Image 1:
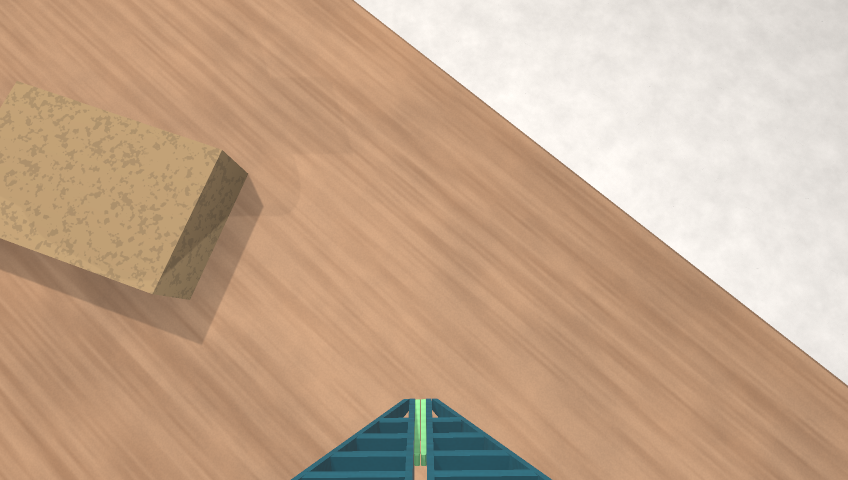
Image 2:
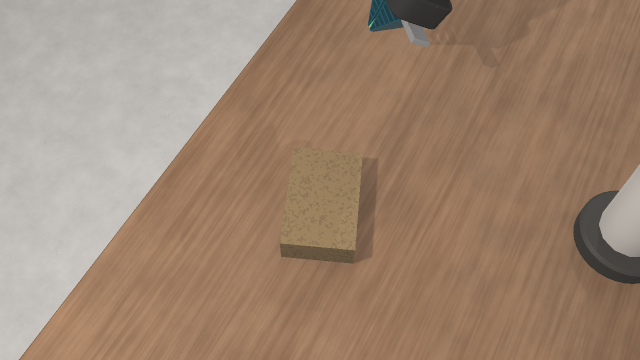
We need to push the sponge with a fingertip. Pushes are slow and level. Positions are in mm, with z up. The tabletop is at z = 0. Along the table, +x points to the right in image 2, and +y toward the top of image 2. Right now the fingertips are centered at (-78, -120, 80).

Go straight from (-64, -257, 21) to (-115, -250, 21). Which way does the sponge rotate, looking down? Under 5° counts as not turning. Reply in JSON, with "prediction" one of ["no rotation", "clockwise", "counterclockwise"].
{"prediction": "counterclockwise"}
